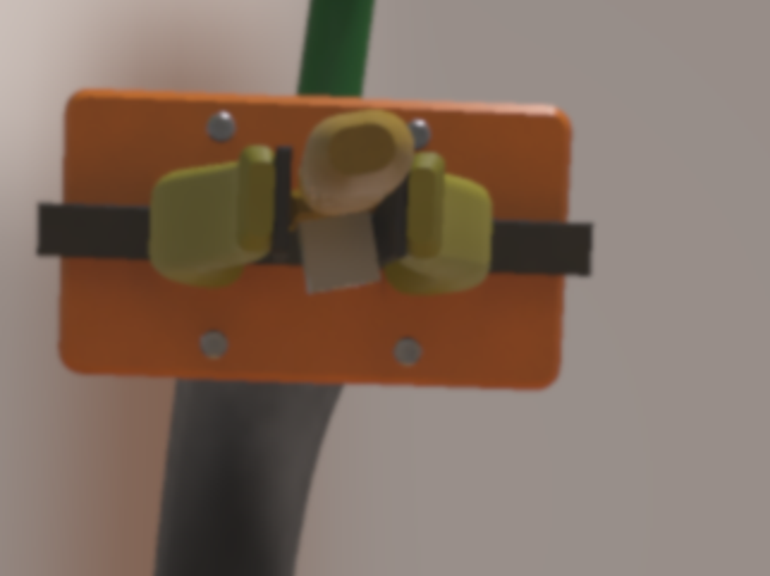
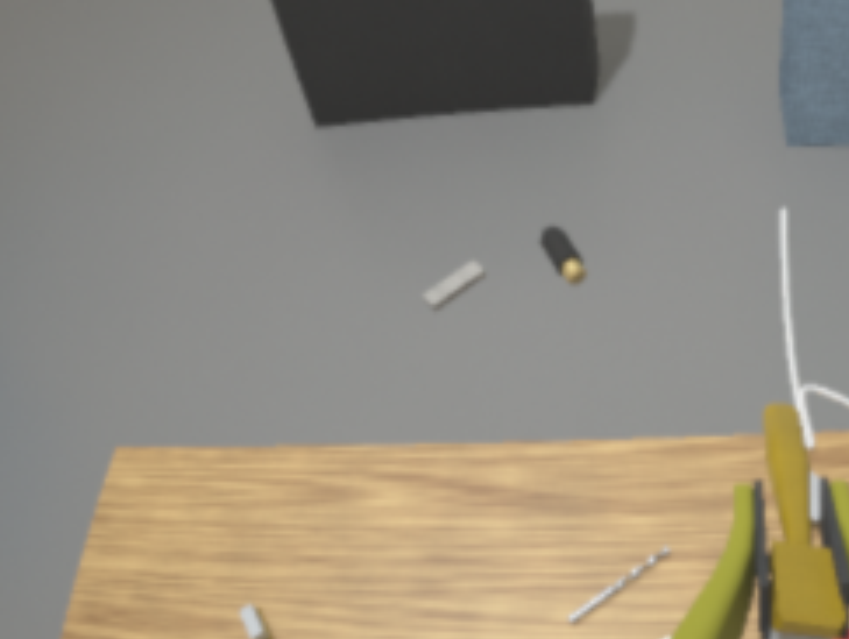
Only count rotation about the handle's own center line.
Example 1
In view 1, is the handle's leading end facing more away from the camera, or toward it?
Toward
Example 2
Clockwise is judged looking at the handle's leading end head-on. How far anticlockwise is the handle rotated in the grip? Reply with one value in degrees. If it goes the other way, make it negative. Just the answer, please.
12.0
